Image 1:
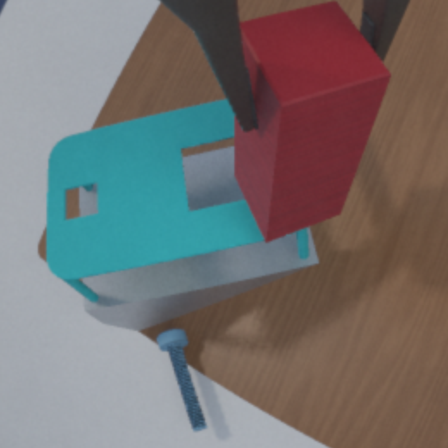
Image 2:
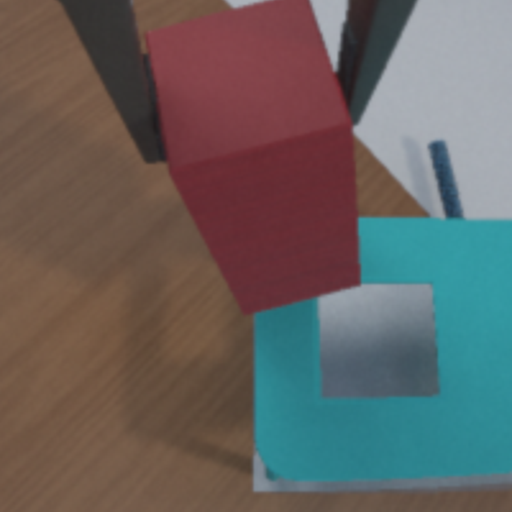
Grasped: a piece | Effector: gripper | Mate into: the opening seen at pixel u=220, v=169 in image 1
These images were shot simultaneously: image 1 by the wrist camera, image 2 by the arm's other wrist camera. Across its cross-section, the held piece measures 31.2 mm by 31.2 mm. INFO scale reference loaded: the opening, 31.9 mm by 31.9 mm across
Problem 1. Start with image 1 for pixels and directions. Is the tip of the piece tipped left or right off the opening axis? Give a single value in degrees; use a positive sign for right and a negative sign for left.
-8
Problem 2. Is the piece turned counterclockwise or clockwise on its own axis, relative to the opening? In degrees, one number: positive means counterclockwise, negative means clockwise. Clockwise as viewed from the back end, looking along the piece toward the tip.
12
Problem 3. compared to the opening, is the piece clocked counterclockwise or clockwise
counterclockwise
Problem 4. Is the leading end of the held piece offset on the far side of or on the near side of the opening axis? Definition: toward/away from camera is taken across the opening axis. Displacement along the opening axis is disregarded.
near side
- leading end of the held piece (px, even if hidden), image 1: [286, 195]
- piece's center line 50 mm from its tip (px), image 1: [299, 116]
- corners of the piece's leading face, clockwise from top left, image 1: [236, 177], [304, 154], [338, 214], [266, 241]
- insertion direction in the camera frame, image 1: [0.02, 0.52, 0.85]
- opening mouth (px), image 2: [379, 338]
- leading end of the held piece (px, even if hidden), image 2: [289, 247]
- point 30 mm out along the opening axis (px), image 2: [398, 304]
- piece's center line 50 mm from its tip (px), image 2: [264, 157]
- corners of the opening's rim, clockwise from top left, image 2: [318, 282], [432, 281], [441, 395], [321, 398]
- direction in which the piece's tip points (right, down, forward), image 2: [0.14, 0.39, 0.91]
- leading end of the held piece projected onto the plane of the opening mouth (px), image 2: [288, 258]
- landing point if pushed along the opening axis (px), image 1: [287, 204]
